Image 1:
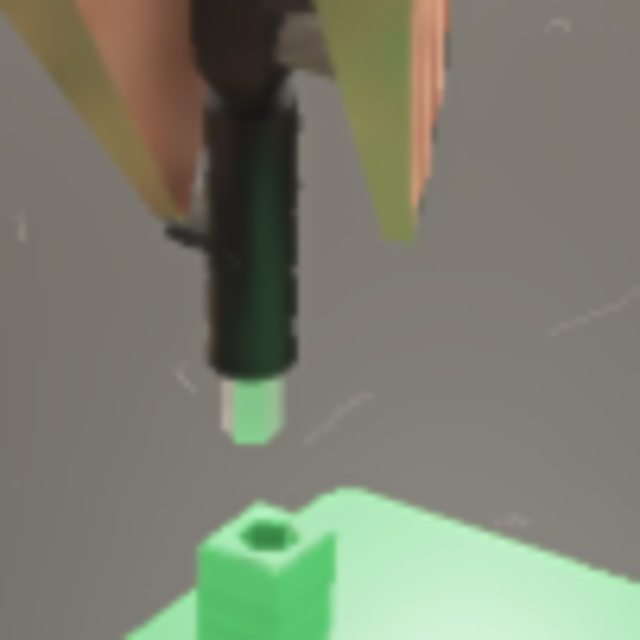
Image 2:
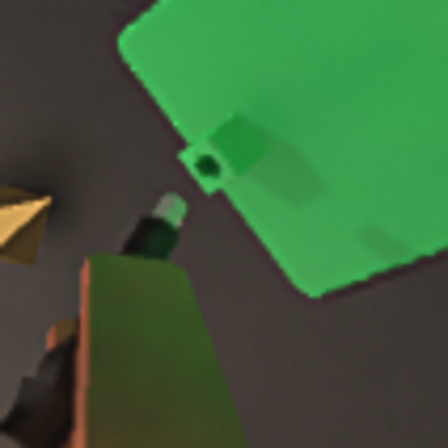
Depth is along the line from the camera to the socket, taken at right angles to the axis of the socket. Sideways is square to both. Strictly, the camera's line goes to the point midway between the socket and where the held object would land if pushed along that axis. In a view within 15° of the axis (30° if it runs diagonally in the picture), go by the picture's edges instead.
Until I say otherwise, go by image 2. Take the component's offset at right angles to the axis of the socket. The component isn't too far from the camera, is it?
Yes, it is.

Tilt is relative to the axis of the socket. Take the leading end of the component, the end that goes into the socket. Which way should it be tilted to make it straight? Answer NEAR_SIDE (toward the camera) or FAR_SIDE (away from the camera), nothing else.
NEAR_SIDE

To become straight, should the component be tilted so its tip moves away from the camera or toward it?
It should be tilted so its tip moves toward the camera.

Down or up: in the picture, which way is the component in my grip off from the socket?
down

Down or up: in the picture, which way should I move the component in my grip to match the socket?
up

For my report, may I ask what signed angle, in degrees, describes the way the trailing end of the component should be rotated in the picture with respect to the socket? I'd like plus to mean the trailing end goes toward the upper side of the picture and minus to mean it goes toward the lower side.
+12°
